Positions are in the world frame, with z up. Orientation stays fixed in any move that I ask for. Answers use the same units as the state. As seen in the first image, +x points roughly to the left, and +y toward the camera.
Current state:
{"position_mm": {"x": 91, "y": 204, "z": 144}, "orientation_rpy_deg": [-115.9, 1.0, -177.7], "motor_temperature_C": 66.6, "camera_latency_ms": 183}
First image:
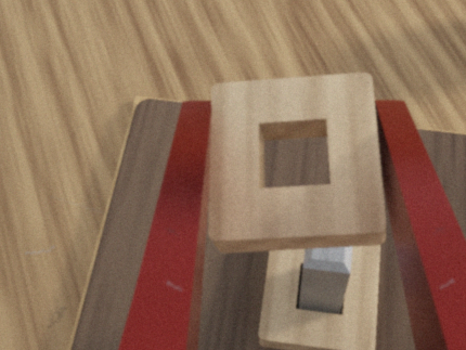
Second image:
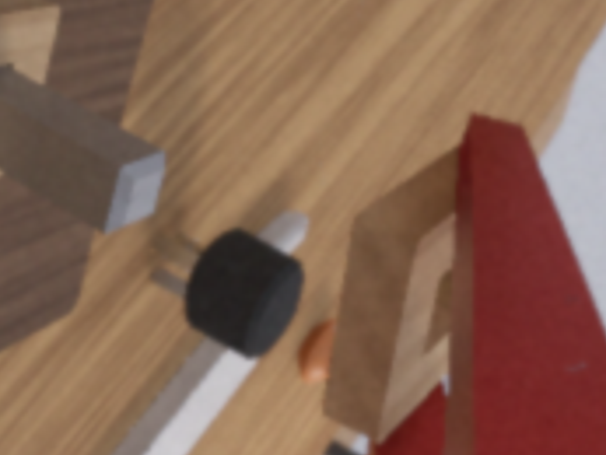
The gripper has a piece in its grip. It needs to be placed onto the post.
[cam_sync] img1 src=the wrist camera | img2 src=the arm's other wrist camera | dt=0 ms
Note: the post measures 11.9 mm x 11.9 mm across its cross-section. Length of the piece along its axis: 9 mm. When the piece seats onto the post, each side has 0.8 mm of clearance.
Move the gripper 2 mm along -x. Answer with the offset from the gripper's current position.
{"x": -2, "y": 0, "z": 0}
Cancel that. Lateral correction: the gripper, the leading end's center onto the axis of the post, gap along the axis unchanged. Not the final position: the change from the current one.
{"x": -9, "y": 1, "z": 0}
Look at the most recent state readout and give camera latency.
183 ms
